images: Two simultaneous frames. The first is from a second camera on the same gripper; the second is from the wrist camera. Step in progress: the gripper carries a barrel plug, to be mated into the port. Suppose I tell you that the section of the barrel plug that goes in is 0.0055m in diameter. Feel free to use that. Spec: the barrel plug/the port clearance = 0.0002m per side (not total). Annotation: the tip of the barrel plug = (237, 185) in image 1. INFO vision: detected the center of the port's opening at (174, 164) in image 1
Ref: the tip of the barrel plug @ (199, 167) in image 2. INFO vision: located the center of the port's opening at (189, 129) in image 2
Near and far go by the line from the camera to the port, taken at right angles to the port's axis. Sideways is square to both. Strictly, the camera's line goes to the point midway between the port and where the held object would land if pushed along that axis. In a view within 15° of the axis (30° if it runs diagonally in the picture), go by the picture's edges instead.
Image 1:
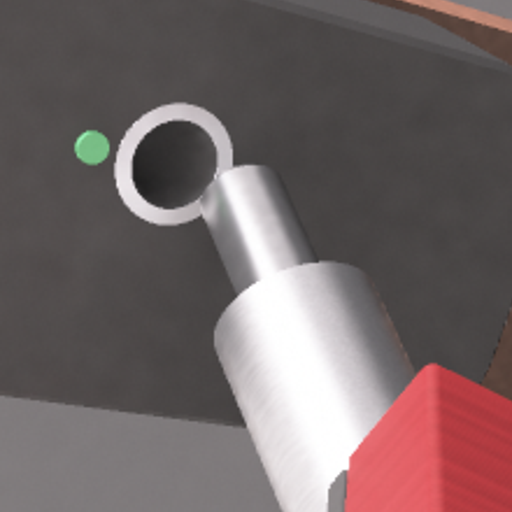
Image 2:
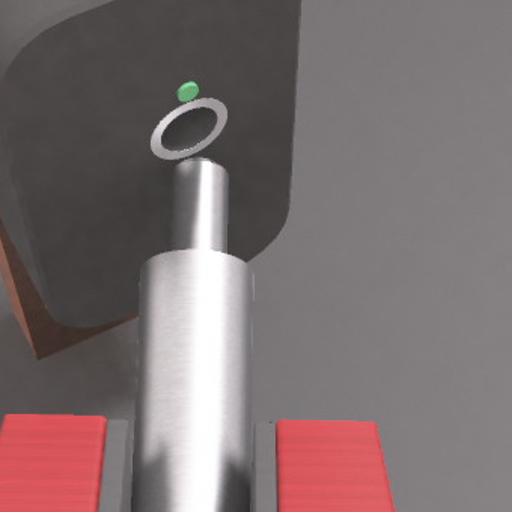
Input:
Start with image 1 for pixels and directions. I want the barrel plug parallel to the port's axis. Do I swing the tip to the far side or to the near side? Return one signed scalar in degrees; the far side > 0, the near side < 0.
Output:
+17

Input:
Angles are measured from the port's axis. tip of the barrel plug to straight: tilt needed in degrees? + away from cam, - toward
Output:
+17°

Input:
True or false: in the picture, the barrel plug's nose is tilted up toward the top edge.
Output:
True

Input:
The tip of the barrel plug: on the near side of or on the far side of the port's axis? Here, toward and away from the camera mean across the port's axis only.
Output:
far side
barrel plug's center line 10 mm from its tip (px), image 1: (290, 306)
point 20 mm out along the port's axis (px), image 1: (317, 278)
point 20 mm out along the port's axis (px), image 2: (289, 298)
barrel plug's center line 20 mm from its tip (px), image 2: (194, 365)
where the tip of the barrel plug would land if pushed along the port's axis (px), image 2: (190, 152)
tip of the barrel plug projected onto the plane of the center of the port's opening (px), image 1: (224, 175)
